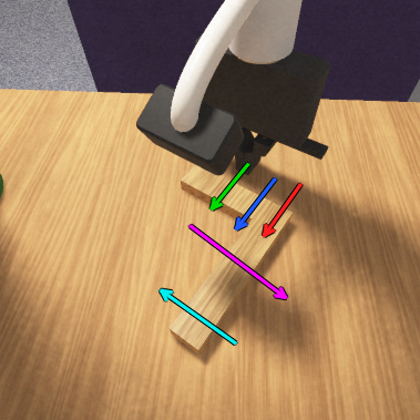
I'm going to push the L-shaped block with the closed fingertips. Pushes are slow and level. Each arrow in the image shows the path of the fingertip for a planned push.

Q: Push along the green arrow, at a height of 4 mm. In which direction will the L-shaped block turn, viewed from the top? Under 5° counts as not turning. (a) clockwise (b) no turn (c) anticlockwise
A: c
